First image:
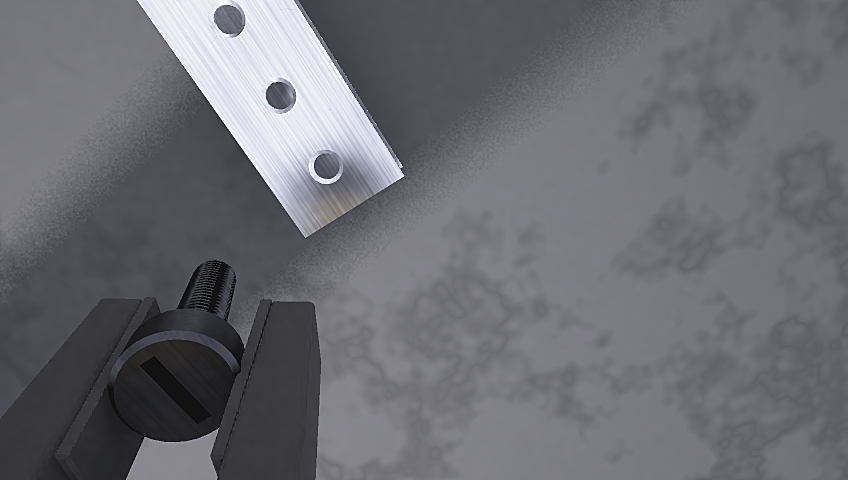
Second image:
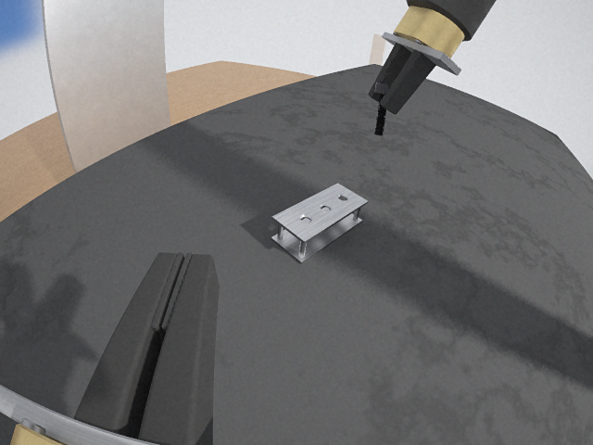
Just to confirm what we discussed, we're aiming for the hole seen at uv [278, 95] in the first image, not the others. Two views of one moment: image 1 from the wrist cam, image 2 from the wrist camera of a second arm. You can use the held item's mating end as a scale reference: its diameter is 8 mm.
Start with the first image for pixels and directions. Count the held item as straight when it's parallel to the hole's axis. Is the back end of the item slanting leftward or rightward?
It slants rightward.
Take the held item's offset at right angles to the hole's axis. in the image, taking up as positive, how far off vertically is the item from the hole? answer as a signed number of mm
-34.4 mm
